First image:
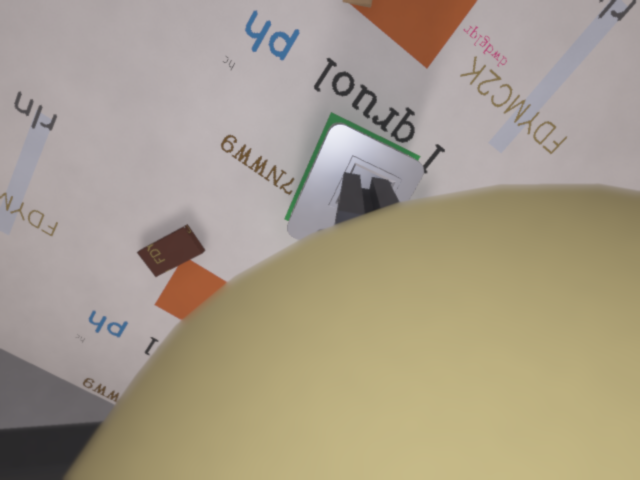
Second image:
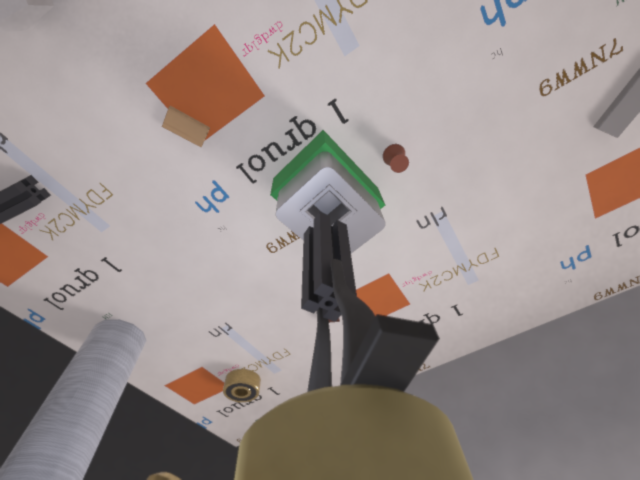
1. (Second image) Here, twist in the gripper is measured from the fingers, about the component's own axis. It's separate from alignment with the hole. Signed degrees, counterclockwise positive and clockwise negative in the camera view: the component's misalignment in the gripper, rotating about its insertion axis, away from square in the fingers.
-15°
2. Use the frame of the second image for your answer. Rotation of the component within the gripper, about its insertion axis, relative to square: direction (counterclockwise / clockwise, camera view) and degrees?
clockwise, 15°
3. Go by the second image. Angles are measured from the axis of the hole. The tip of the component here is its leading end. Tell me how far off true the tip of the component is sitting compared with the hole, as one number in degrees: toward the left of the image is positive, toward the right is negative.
-2°
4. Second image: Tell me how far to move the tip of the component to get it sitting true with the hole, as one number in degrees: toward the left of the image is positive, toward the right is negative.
2°
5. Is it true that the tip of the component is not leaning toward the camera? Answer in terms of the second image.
No
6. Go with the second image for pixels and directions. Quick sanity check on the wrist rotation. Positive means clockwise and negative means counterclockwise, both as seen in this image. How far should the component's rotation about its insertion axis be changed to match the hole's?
16°
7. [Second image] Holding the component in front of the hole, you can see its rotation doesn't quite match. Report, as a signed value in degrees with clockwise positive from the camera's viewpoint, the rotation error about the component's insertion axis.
-16 degrees
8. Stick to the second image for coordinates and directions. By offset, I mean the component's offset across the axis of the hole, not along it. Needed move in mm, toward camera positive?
2.1 mm
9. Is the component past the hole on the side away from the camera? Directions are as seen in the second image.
Yes
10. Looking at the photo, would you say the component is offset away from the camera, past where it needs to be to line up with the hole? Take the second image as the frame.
Yes
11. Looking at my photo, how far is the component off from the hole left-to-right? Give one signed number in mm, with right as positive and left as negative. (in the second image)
-3.5 mm
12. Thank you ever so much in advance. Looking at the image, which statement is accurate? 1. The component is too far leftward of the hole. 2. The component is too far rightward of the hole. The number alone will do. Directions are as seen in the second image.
1
